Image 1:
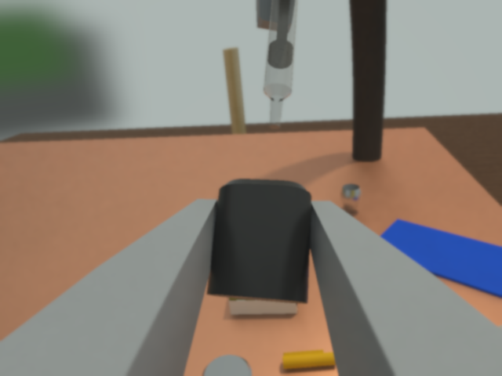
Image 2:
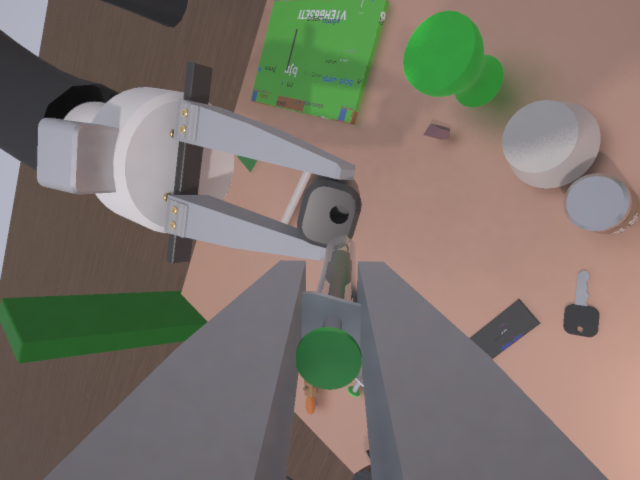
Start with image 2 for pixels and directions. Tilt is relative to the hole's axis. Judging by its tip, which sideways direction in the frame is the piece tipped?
Right
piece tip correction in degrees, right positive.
-2.1
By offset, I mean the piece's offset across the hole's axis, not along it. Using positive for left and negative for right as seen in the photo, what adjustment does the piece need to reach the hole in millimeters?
+1.7 mm
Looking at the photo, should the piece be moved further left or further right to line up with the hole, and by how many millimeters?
Further left, 1.7 mm
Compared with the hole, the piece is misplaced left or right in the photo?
Right
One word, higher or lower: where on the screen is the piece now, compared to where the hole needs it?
lower
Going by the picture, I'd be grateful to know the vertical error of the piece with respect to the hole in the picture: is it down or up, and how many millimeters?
Down, 3.1 mm
